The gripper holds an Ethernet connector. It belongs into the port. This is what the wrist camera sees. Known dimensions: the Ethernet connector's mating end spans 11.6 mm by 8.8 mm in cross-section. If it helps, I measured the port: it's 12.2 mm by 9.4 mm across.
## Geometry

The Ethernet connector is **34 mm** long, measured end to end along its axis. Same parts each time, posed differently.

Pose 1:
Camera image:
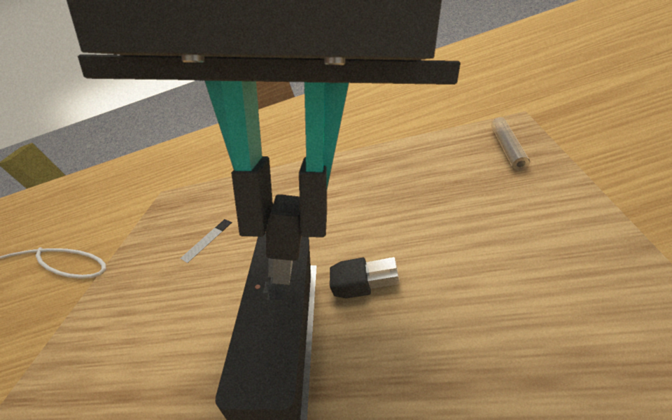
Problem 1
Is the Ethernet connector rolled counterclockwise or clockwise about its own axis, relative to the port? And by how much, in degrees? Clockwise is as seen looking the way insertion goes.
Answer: 0°

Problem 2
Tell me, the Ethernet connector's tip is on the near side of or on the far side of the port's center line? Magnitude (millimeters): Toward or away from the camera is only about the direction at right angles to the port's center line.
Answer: Near side, 1 mm

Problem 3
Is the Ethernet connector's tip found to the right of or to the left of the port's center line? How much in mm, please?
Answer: Right, 3 mm
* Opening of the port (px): [277, 287]
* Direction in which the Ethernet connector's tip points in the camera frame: [-0.14, 0.83, 0.55]

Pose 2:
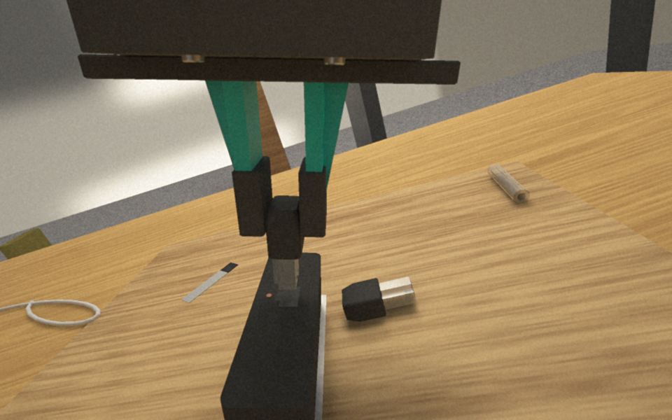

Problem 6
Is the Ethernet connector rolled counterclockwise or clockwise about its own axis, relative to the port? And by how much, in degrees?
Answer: 0°

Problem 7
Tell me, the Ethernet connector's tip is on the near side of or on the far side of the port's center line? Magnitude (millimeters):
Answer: 0 mm

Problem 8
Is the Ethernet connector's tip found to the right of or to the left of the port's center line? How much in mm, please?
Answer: 0 mm
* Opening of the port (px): [290, 296]
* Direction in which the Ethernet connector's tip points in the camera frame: [-0.02, 0.91, 0.42]

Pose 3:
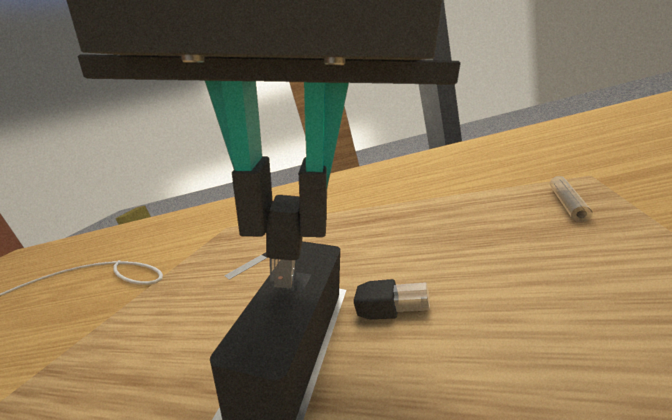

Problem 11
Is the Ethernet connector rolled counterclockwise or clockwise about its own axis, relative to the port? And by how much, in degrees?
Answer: Counterclockwise, 14°

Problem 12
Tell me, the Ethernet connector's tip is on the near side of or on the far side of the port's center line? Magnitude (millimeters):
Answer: Near side, 6 mm

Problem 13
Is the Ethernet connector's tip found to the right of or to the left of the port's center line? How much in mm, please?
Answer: Left, 6 mm
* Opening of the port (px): [299, 281]
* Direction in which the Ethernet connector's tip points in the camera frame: [-0.09, 0.88, 0.46]

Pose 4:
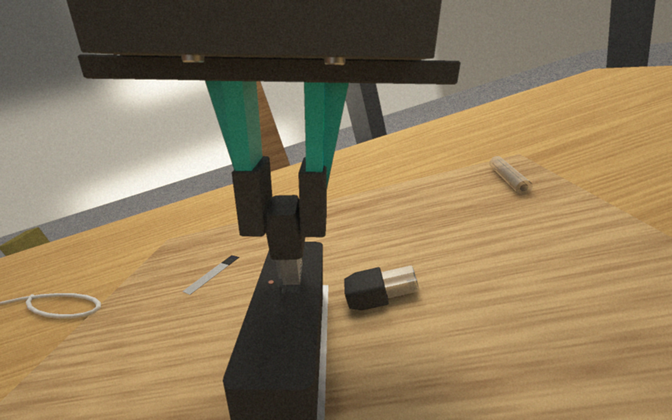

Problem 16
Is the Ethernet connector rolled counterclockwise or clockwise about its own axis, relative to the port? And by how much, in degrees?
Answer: 0°

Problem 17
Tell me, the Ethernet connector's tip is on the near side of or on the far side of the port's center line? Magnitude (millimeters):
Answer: Far side, 2 mm

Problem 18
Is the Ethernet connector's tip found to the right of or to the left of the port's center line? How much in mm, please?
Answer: 0 mm
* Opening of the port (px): [292, 282]
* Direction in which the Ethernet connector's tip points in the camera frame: [0.03, 0.84, 0.55]

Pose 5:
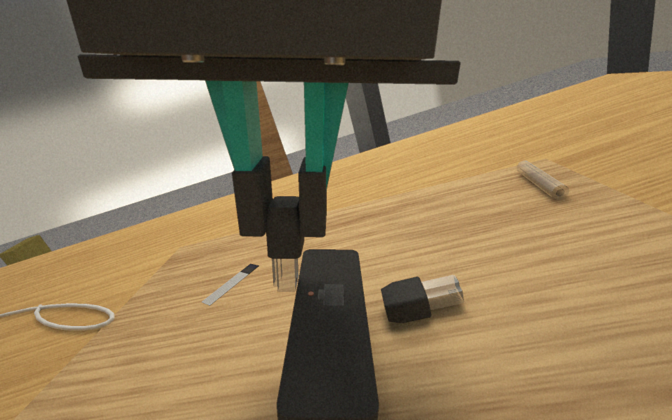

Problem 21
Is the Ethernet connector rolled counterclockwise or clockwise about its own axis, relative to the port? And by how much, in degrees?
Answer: 0°

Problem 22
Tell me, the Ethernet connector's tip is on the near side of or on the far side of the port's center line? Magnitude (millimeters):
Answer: Far side, 7 mm

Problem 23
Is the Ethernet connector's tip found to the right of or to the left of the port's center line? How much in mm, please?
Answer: Left, 17 mm
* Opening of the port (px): [333, 294]
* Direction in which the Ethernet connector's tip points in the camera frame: [-0.01, 0.94, 0.33]

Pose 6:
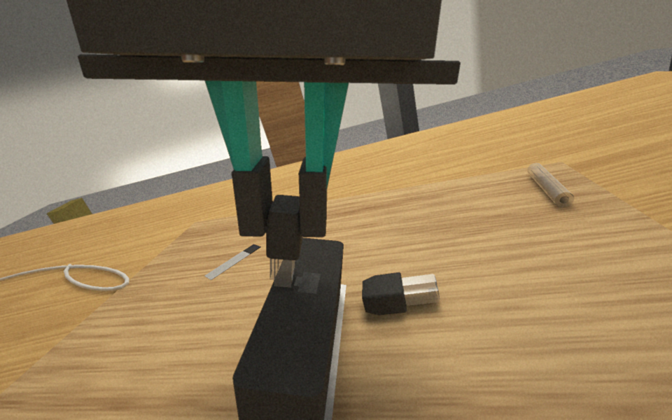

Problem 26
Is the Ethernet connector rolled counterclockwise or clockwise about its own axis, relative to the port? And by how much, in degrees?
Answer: Counterclockwise, 6°

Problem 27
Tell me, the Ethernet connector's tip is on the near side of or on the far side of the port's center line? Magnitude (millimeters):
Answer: Far side, 3 mm

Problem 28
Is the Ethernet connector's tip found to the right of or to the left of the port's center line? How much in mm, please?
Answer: Left, 10 mm
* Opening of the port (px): [309, 282]
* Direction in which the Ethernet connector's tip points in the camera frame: [-0.10, 0.87, 0.48]

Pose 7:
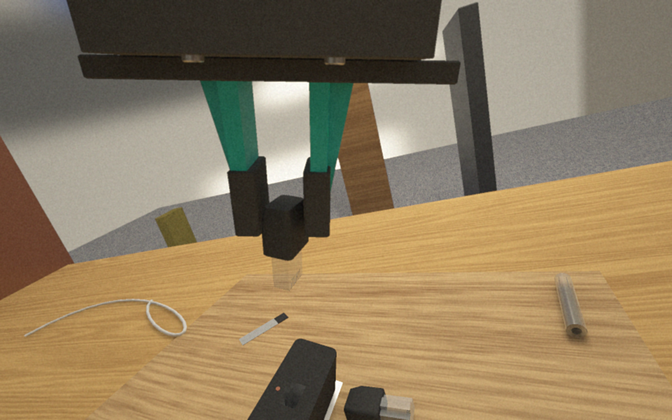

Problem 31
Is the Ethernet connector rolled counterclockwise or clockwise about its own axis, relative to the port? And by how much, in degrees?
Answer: 0°

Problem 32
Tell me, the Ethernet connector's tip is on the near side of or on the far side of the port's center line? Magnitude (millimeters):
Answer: 0 mm

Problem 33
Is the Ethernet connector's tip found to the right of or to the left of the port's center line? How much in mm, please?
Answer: 0 mm
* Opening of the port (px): [293, 394]
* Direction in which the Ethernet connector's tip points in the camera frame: [-0.02, 0.91, 0.40]

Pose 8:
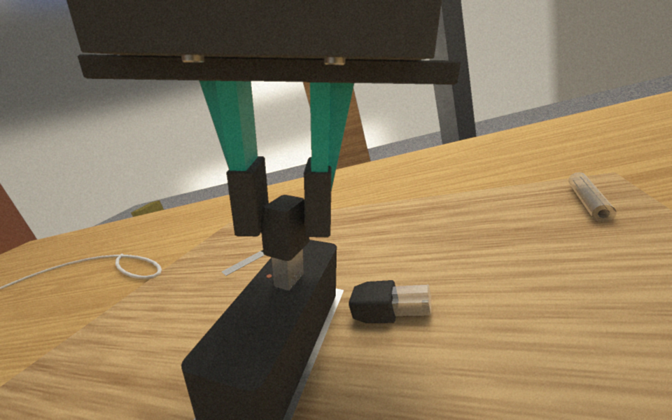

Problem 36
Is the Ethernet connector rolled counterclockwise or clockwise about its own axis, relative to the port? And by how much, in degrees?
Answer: Clockwise, 7°

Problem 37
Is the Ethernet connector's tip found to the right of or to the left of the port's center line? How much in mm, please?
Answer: 0 mm
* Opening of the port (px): [288, 280]
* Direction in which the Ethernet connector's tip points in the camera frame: [-0.02, 0.91, 0.42]
